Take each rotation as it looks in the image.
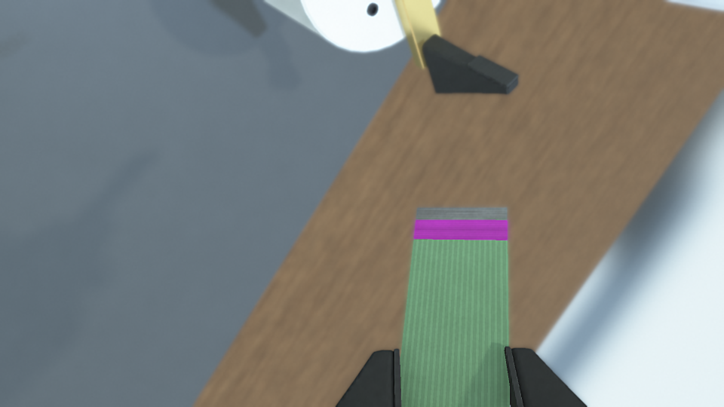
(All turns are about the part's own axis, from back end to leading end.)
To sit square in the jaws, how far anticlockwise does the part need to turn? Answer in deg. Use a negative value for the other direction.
-8
